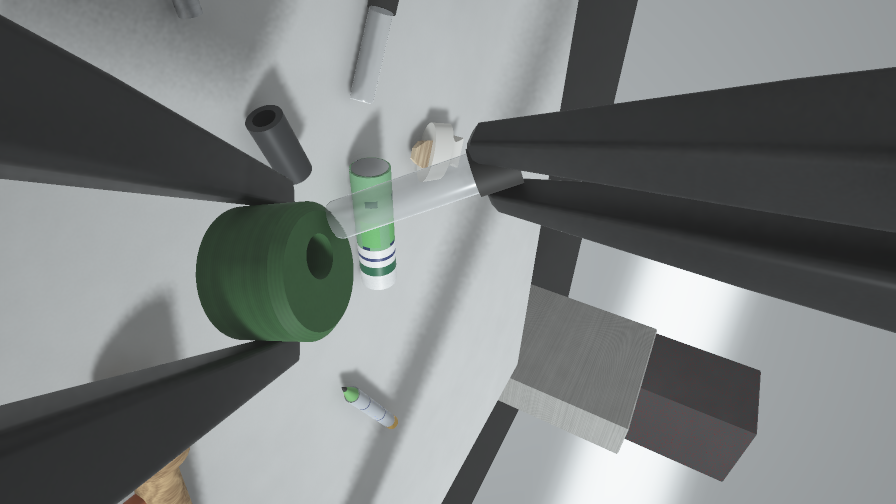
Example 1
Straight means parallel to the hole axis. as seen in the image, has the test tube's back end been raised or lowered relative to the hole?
it's been raised.

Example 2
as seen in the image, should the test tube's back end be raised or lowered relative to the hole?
it should be lowered.

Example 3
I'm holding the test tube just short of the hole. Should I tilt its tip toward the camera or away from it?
Away from the camera.

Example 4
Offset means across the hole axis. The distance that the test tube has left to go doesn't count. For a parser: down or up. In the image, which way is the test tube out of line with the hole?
up

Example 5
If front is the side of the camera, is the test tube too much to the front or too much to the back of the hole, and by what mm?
Too much to the back, 5 mm.

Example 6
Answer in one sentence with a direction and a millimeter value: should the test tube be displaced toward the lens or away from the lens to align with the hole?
It should be displaced 5 mm toward the lens.

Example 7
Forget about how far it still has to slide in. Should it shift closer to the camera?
Yes
